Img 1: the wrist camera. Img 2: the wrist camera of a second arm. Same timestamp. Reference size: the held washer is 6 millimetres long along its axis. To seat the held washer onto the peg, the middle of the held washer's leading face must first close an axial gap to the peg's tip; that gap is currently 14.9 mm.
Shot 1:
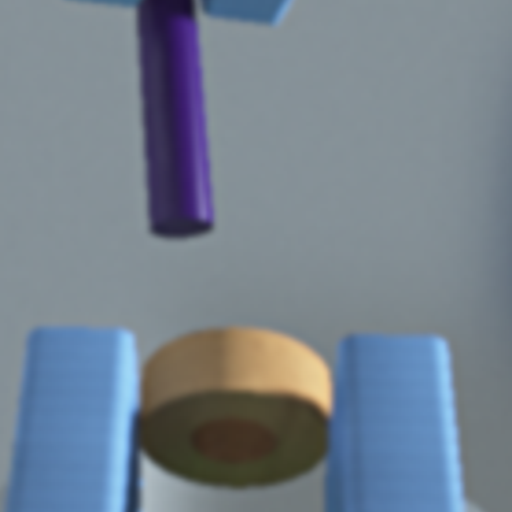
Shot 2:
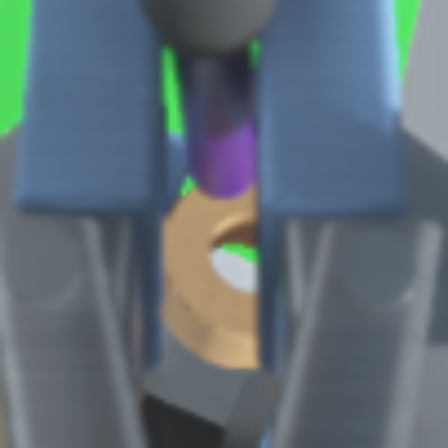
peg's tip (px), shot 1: (181, 228)
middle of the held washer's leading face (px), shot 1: (234, 378)
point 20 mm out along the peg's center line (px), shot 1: (197, 448)
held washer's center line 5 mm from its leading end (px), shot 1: (233, 430)
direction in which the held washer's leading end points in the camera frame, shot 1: [0.05, -0.71, 0.70]
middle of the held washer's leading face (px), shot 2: (249, 252)
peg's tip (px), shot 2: (222, 163)
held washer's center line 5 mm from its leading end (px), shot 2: (239, 277)
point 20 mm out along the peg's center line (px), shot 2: (226, 215)
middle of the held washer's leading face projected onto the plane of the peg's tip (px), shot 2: (248, 216)
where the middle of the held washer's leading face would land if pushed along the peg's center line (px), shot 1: (221, 214)

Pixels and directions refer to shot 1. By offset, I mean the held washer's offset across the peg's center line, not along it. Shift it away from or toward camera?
Away

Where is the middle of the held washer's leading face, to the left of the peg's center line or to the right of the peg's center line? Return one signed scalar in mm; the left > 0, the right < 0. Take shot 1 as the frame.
-3.7

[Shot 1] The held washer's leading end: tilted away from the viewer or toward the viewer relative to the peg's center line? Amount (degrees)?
away, 19.4 deg
